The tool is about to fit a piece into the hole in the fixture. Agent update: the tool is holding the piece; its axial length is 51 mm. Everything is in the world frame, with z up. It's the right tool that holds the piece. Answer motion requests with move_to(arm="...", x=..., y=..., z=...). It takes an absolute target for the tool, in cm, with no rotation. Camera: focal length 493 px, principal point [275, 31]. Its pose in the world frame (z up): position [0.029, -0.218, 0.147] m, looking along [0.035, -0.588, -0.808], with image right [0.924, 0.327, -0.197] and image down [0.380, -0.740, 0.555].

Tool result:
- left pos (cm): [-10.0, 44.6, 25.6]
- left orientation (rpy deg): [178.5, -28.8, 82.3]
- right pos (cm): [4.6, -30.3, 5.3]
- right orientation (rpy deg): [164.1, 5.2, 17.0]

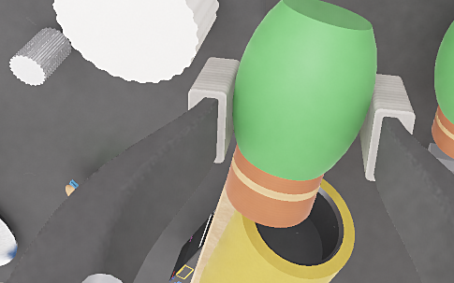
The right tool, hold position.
move_to(arm="right", x=4.6, y=-30.3, z=5.3)
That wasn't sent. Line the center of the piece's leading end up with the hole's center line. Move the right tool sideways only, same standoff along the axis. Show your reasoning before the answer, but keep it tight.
Now at [4.6, -30.3, 5.3]
Move by [1.0, 0.0, -0.1]
x: 4.6 + 1.0 = 5.6
y: -30.3 + 0.0 = -30.3
z: 5.3 - 0.1 = 5.2
Answer: move_to(arm="right", x=5.6, y=-30.3, z=5.2)
